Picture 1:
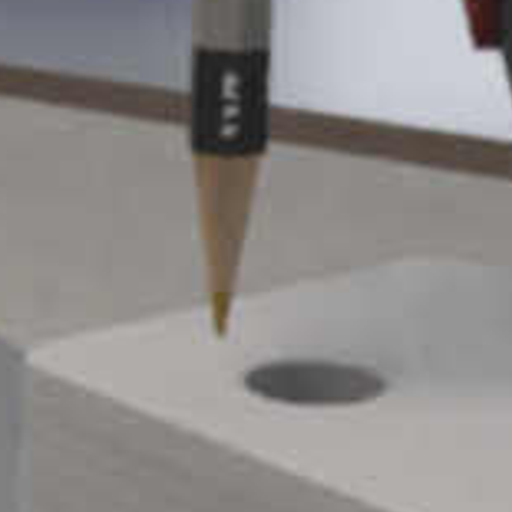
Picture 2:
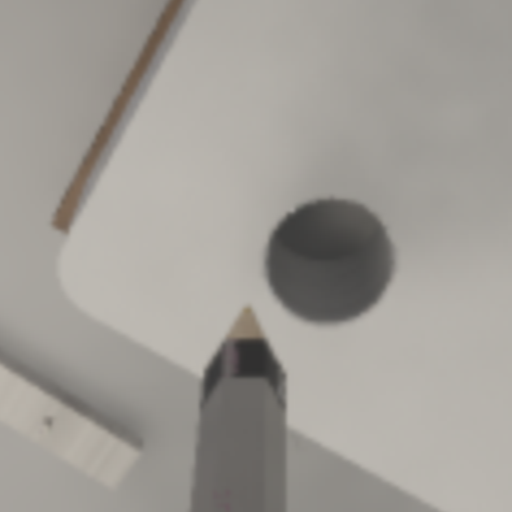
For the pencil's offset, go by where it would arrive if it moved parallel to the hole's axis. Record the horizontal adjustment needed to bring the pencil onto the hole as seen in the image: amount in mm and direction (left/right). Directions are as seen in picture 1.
12 mm right
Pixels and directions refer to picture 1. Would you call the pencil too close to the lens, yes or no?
Yes
